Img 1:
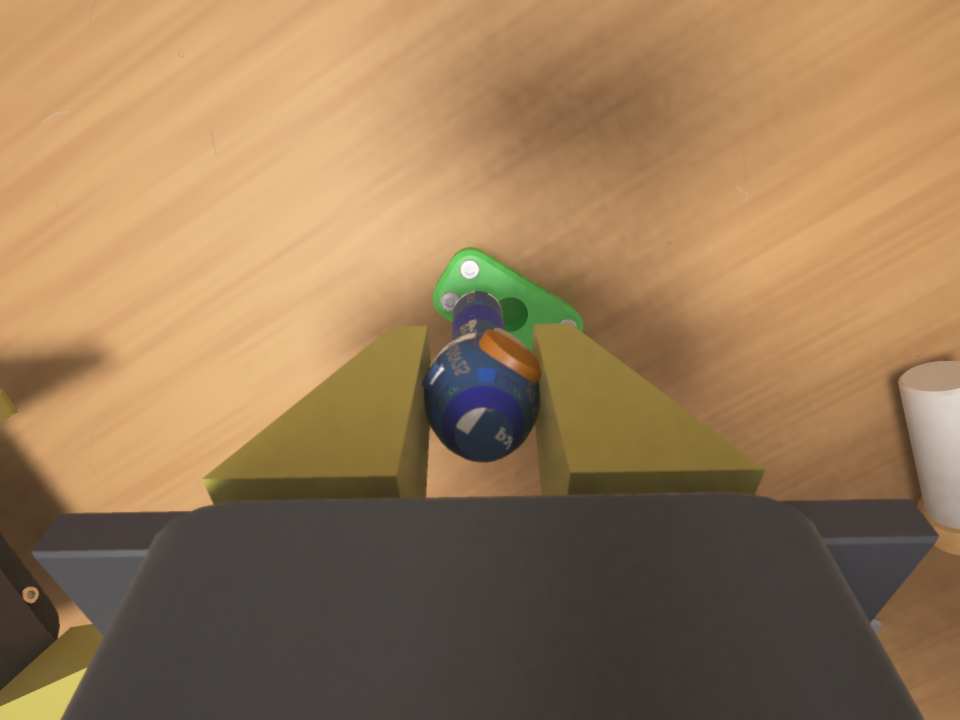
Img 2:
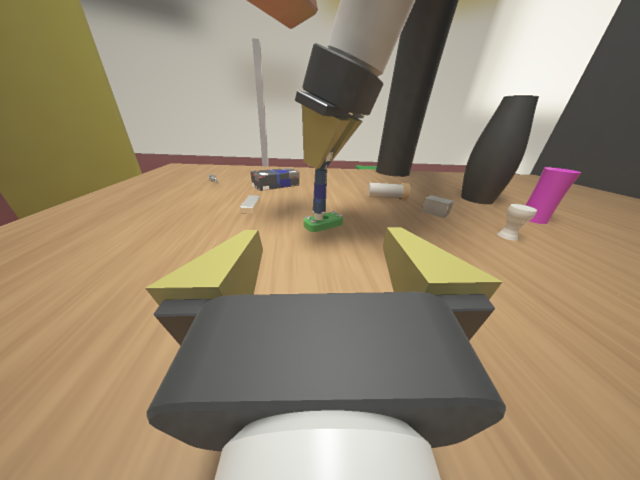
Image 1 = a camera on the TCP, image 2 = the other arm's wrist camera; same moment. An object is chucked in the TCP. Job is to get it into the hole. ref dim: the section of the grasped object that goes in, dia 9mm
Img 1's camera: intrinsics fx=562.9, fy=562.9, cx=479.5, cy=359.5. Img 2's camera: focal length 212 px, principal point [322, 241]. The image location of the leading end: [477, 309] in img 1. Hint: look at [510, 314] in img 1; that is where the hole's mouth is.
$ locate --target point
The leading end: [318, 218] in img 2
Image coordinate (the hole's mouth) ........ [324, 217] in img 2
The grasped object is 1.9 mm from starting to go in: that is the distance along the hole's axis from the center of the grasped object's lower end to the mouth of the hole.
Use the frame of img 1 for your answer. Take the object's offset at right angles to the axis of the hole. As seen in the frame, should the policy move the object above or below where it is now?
Below
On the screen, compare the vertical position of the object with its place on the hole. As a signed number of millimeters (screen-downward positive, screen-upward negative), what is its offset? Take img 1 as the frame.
-2 mm
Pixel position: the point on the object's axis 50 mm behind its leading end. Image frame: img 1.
[480, 364]
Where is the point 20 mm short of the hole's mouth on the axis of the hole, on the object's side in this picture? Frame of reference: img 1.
[515, 332]
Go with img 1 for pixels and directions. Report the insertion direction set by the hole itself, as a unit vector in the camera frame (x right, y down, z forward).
[-0.02, -0.31, 0.95]
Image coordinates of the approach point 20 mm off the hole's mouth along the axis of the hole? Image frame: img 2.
[325, 199]
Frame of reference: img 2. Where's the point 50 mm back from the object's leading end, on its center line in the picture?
[321, 168]
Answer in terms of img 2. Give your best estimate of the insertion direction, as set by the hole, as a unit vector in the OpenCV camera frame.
[-0.05, 0.87, 0.50]
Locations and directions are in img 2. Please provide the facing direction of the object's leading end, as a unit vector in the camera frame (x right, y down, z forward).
[-0.05, 0.87, 0.50]
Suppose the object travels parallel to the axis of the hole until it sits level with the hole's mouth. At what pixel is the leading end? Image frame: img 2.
[318, 220]
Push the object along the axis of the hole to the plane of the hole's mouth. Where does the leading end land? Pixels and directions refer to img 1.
[477, 307]
